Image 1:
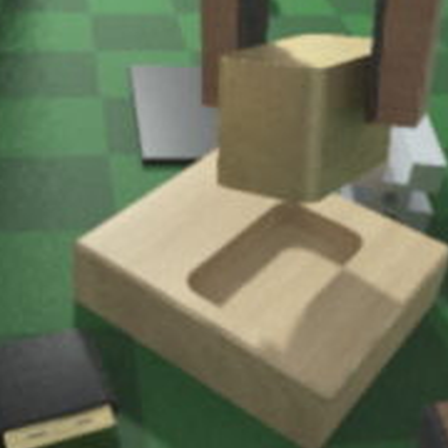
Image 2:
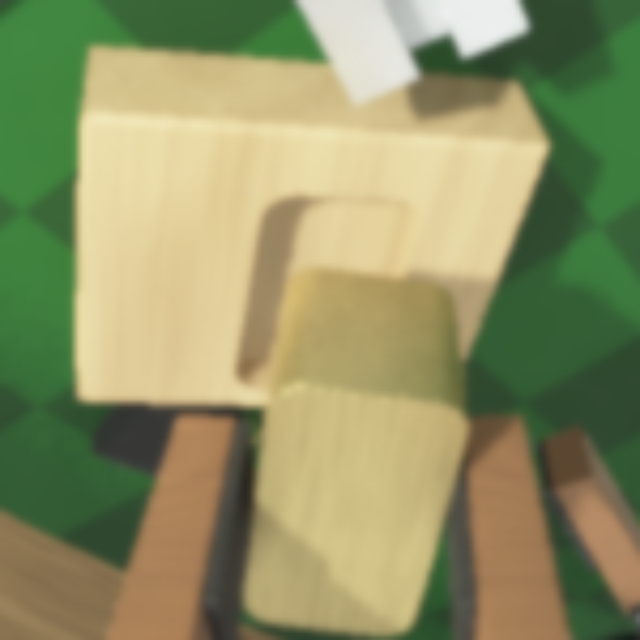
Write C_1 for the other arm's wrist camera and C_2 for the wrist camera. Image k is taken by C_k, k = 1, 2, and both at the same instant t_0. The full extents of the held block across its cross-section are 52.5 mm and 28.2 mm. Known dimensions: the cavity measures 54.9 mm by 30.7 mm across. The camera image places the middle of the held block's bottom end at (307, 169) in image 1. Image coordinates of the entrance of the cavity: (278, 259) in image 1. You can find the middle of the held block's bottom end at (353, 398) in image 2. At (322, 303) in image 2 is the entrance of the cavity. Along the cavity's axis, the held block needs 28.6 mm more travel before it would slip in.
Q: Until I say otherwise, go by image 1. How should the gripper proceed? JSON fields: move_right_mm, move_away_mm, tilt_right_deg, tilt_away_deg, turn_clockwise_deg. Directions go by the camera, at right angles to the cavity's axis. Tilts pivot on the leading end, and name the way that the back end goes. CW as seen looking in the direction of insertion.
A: {"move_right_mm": -2.8, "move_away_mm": -4.4, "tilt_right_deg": 7, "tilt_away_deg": -15, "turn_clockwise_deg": 2}
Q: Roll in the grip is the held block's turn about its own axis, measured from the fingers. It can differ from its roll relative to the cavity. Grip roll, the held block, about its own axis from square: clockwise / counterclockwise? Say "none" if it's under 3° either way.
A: clockwise
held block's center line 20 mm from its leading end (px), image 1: (311, 94)
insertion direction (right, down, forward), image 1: [-0.07, 0.80, 0.59]
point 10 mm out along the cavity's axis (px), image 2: (329, 340)
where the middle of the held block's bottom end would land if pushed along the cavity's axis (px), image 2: (330, 284)
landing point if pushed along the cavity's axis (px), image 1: (290, 252)
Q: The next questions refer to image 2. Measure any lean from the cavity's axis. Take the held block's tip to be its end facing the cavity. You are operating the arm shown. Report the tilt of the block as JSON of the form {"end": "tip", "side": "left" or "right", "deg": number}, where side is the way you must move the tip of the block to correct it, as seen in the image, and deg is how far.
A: {"end": "tip", "side": "left", "deg": 9}
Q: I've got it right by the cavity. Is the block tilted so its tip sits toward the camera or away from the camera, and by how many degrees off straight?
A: Tip away from the camera, 14°
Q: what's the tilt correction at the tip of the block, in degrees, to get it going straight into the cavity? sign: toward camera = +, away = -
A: +14°
